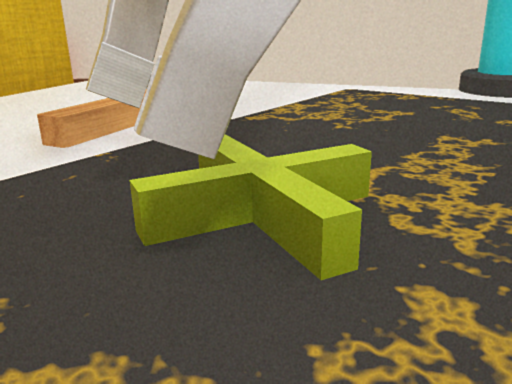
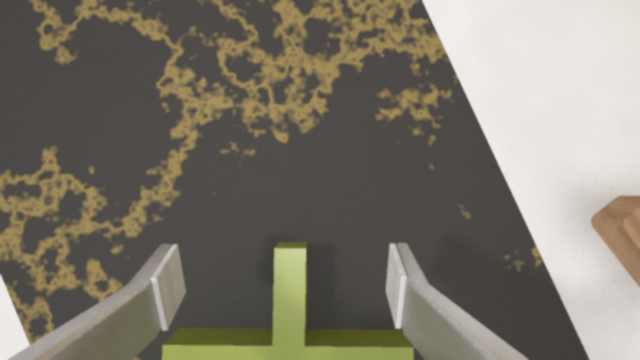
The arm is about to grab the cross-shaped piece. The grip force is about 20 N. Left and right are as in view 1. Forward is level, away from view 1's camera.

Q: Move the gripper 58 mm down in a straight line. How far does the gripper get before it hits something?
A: About 45 mm
